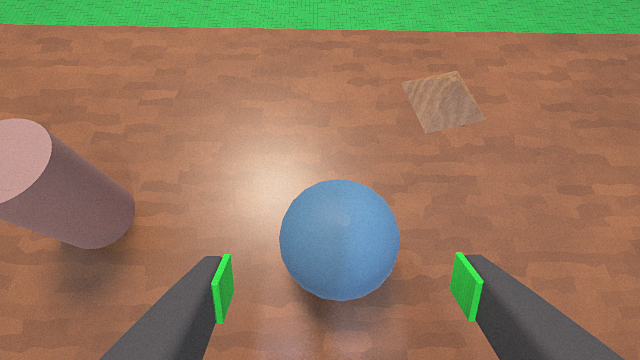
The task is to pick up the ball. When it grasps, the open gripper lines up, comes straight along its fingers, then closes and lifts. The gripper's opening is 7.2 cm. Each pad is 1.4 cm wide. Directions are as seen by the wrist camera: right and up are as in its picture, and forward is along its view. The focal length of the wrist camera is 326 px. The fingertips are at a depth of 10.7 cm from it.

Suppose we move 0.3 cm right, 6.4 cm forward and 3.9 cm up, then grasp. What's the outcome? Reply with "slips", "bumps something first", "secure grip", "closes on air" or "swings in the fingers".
closes on air
